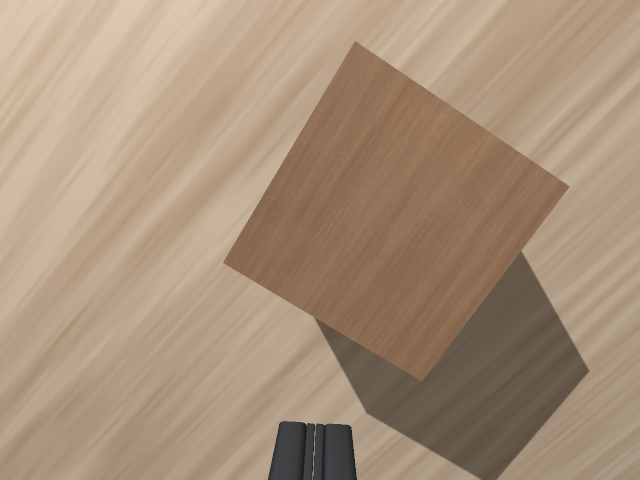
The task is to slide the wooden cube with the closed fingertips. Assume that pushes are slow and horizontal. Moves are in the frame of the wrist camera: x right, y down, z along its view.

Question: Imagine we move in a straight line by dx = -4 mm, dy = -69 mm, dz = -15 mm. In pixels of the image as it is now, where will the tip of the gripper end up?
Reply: [298, 184]

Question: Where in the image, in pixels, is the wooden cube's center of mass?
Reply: [376, 209]

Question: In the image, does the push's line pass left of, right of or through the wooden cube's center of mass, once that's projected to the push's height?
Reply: Left of it

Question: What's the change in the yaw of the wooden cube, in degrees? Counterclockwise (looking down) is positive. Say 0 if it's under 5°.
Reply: -34

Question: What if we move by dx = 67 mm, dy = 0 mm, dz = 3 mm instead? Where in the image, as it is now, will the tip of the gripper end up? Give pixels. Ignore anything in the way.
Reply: [544, 426]
